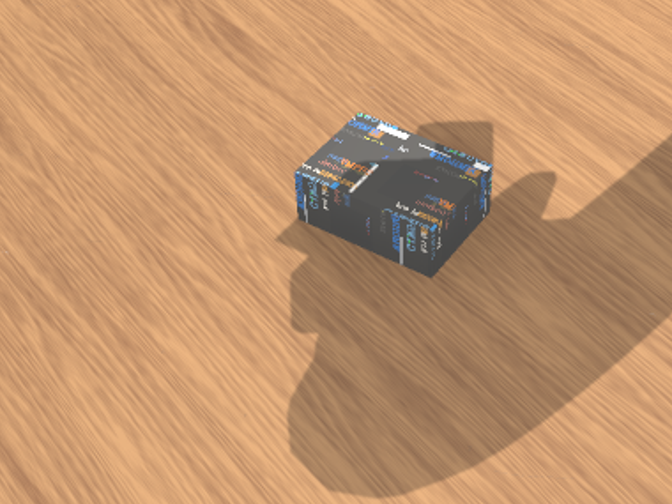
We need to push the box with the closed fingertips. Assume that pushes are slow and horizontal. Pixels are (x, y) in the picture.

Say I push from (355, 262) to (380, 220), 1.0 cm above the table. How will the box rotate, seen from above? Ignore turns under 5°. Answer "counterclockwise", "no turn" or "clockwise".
no turn
